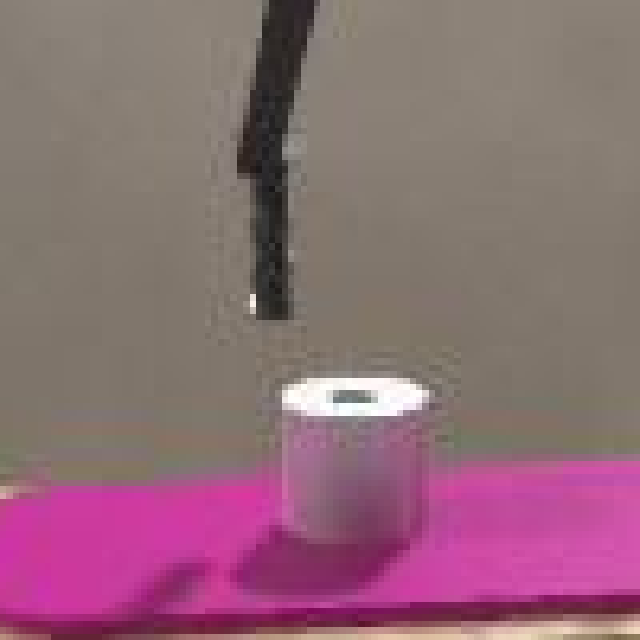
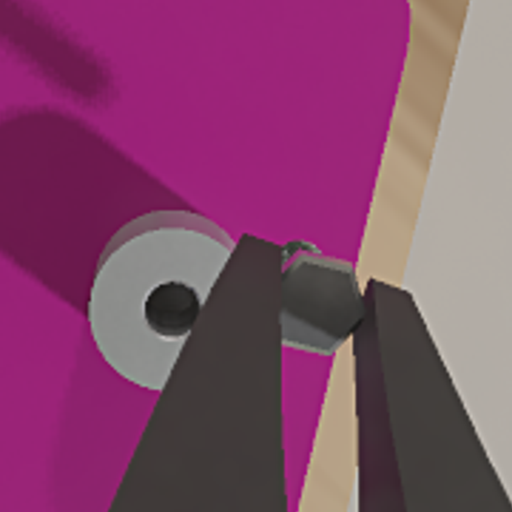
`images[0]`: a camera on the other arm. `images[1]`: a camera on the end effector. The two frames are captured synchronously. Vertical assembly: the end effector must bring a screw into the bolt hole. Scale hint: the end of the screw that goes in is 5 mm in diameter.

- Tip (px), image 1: [272, 316]
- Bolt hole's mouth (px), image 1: [353, 396]
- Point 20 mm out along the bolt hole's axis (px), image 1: [350, 221]
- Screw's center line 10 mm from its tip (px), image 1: [270, 231]
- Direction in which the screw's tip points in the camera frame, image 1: [0.02, 0.98, 0.17]
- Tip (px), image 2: [298, 264]
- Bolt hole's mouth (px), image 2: [172, 310]
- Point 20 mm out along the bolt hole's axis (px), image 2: [174, 350]
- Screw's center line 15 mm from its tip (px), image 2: [309, 291]
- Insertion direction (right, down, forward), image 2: [-0.07, -0.09, 0.99]
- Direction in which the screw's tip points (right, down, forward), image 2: [-0.06, -0.09, 0.99]
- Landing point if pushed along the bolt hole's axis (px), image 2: [292, 254]
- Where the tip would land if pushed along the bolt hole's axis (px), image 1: [273, 374]
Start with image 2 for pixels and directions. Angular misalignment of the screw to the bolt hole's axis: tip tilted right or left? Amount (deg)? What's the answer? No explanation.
0.4 degrees right
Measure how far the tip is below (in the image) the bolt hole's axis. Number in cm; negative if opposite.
-0.5
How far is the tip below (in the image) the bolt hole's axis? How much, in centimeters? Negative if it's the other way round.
-0.5
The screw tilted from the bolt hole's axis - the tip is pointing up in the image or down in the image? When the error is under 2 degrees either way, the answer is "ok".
ok
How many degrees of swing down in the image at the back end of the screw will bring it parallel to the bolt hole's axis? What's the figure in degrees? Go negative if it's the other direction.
0.2
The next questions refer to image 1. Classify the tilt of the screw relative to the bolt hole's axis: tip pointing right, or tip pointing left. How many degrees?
0.0 degrees
